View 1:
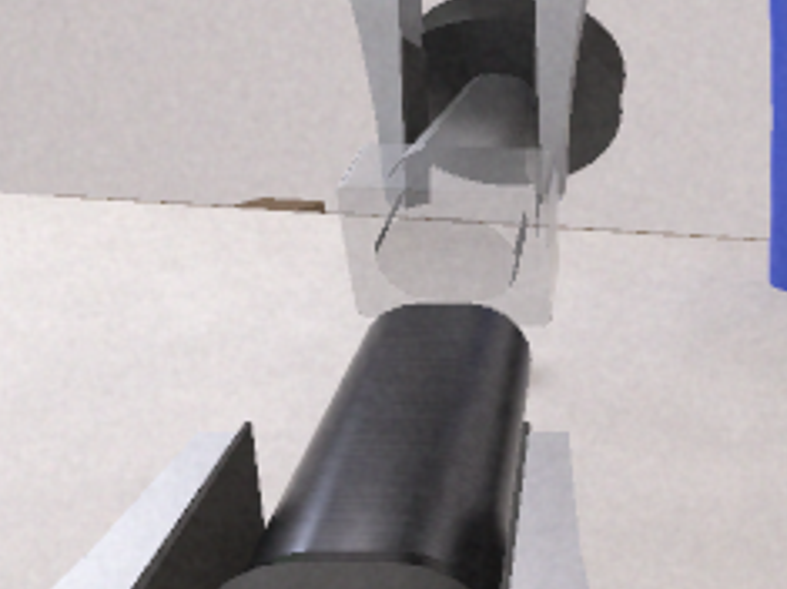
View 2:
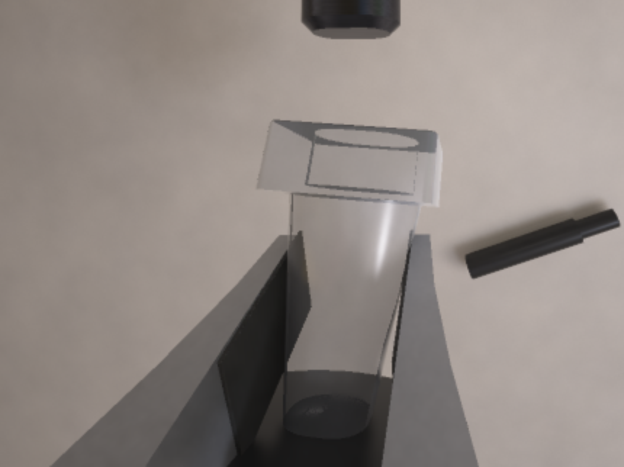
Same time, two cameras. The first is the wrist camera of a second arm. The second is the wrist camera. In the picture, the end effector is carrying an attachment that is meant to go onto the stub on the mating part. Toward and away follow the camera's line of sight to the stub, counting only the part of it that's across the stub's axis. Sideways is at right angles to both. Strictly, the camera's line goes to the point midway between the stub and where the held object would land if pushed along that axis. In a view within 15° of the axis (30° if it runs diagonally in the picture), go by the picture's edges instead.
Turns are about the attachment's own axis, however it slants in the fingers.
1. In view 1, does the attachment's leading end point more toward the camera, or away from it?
toward

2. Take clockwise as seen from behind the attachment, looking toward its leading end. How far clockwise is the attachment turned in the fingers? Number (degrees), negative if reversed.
-2
